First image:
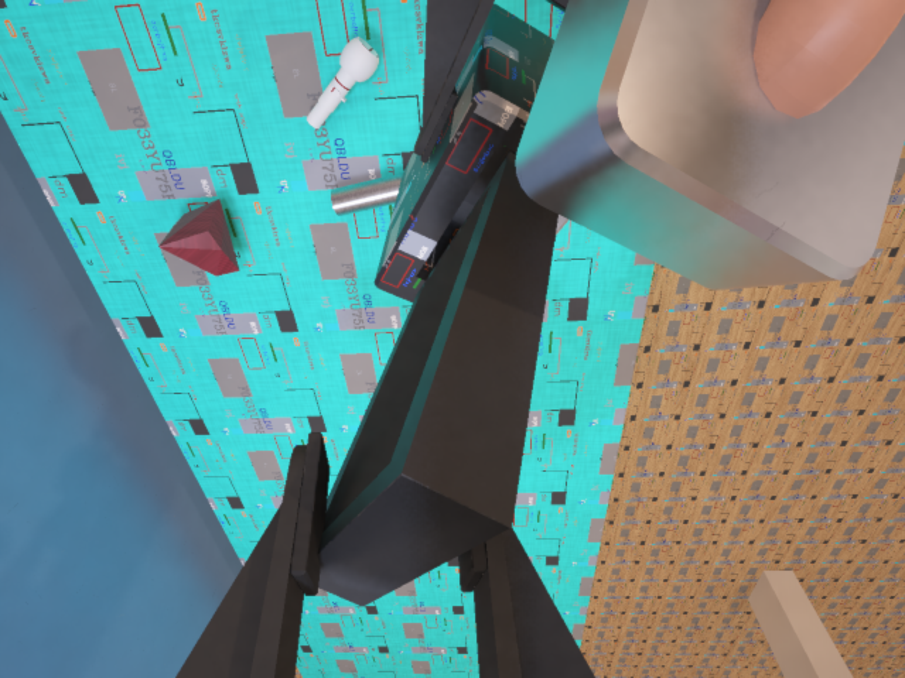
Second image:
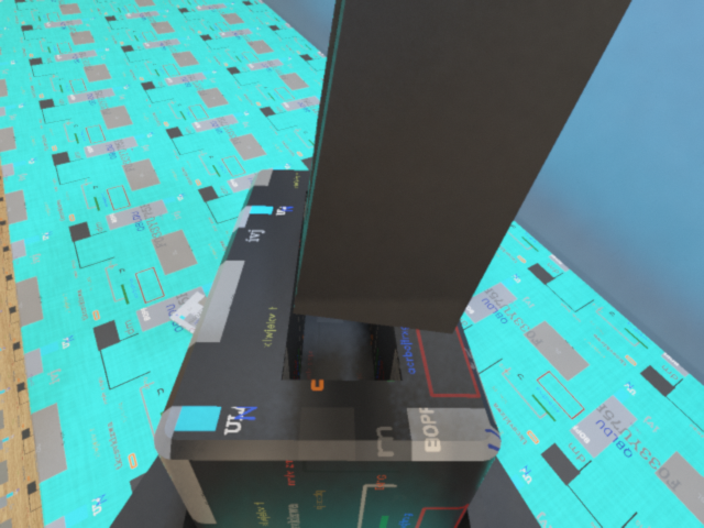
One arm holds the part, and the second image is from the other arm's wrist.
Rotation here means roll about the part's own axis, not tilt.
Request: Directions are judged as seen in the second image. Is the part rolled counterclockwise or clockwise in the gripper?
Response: Clockwise
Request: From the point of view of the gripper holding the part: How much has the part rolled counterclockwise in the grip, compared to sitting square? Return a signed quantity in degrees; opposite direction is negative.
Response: -22
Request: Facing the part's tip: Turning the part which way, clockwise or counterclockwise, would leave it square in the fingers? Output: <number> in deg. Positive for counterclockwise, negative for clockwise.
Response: -22
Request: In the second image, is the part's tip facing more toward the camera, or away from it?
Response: Away
